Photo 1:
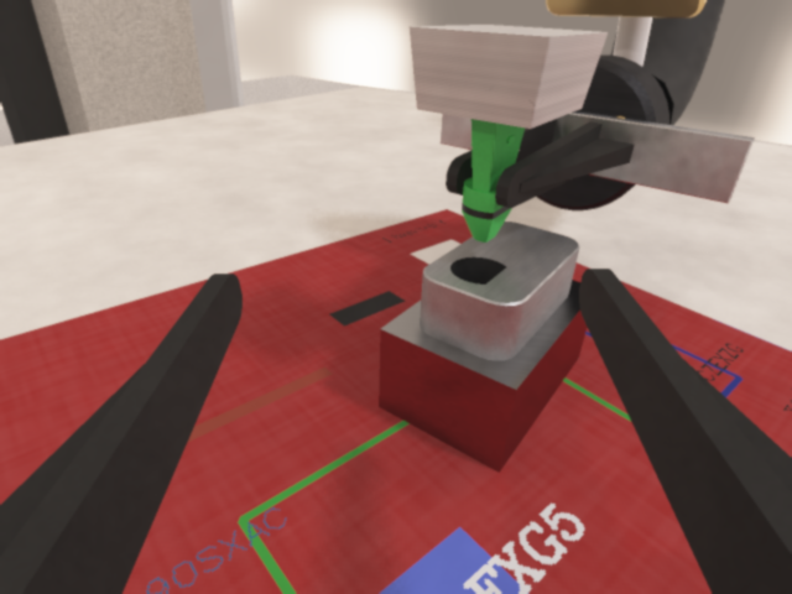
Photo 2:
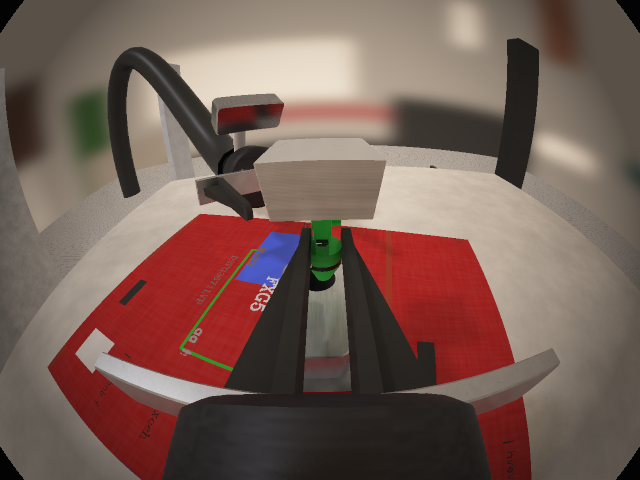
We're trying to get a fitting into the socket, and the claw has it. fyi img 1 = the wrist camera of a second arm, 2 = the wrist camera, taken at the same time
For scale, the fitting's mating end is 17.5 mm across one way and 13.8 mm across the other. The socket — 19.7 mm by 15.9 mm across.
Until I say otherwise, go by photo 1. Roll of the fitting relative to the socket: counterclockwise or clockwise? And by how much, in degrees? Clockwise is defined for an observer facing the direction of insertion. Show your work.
Across its tip, its midline runs from (476, 235) to (493, 240)
Matched to the socket, that would run from (476, 235) to (493, 240)
So it's rolled about 0°
So: 0°

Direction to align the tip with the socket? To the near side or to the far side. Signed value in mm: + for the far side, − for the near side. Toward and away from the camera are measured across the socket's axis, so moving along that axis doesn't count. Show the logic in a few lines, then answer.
Photo 1: tip at (484, 237), socket at (480, 270)
Photo 2: tip at (323, 275), socket at (317, 278)
Let g be the gap along the axis, d the offset away from photo 1's camera, and s the offset to the right in photo 1
s ≈ 0.1 mm
In photo 1 it looks 11.0 mm out along the axis: 0.89 g + 0.45 d = 11.0
In photo 2 it looks 1.3 mm out along the axis: 0.74 g - 0.62 d - 0.25 s = 1.3
Solving: g = 8.4 mm, d = 7.9 mm
So: -7.9
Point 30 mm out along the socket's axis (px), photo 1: (492, 181)
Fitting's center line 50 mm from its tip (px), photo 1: (506, 75)
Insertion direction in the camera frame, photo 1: [-0.04, 0.86, 0.51]
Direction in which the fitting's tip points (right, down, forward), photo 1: [-0.03, 0.86, 0.51]
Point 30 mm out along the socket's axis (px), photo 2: (315, 230)
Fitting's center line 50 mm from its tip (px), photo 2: (320, 176)
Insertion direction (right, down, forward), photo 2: [0.03, 0.84, 0.54]
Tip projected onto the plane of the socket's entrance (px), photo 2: (323, 287)
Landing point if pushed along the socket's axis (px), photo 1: (481, 260)

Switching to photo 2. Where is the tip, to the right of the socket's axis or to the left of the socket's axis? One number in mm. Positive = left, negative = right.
-3.0

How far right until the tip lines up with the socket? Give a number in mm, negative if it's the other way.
-3.0
